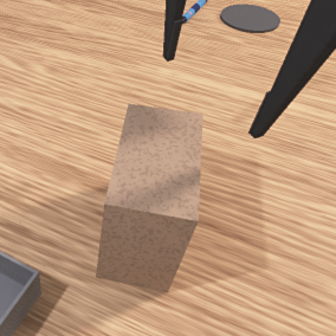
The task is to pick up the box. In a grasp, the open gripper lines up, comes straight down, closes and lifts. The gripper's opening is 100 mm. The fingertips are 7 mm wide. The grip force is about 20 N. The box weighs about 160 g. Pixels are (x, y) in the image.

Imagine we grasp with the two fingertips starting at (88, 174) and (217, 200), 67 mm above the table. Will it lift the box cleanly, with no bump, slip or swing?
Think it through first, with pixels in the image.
Way in: clear.
The fingers overlap it by 29 mm from their tips.
Width at the pads: 60 mm
Once gripped, the pads press on it head-on.
Weight: about 160 g
Center of mass: (148, 197), 6 mm horizontally from the middle of where it's gripped
The pads can hold that.
Answer: Yes
